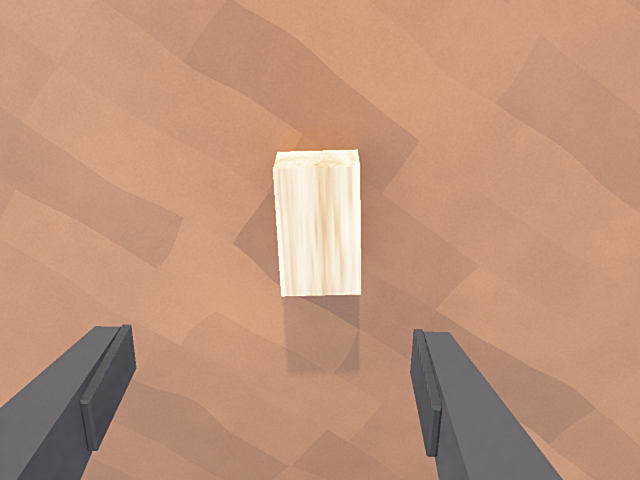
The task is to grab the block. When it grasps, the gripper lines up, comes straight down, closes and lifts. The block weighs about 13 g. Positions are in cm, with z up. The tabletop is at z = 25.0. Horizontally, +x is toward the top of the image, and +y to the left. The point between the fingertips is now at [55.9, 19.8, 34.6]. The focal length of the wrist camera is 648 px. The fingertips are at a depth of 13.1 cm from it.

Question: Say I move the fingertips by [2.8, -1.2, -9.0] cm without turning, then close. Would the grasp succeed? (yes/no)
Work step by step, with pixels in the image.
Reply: Open fingertips: [242, 113] and [421, 116]
Their height above the table: 0.6 cm
Way in: clear.
Between the pads: nothing. They close 0.7 cm to the side of it.
Answer: no

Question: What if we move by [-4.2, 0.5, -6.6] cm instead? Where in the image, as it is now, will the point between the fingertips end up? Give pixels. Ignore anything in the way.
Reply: [278, 346]

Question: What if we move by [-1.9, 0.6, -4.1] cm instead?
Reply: [266, 325]

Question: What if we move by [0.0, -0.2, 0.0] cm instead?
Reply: [283, 348]

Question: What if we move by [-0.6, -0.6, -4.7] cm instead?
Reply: [309, 273]
